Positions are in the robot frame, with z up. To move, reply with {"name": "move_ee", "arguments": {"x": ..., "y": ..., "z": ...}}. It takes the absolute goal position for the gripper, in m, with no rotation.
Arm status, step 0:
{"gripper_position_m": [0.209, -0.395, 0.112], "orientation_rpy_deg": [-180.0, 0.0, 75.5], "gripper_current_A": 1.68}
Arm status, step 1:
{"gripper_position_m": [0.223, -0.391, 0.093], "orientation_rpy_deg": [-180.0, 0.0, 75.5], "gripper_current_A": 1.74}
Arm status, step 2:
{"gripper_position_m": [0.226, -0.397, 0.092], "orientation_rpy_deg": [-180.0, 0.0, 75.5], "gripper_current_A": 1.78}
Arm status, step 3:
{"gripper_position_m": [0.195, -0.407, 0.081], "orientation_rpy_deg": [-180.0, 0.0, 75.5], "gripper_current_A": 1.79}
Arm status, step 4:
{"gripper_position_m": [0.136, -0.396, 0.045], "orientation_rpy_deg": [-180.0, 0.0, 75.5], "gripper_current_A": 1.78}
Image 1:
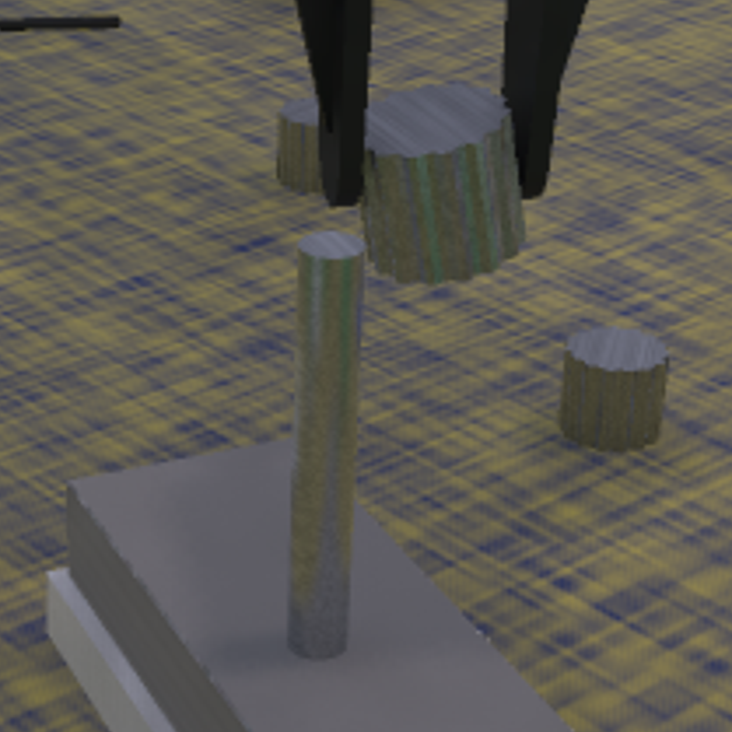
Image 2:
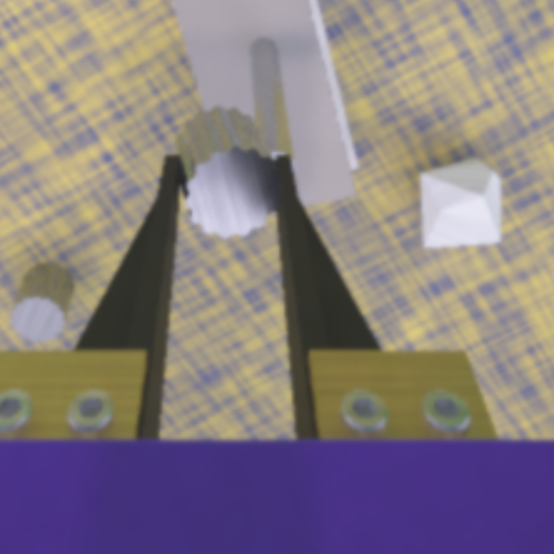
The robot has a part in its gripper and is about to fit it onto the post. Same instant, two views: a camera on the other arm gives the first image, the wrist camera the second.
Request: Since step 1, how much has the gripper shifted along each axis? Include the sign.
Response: [-0.087, -0.005, -0.048]

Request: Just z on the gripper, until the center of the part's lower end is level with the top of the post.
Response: {"name": "move_ee", "arguments": {"x": 0.136, "y": -0.396, "z": 0.043}}
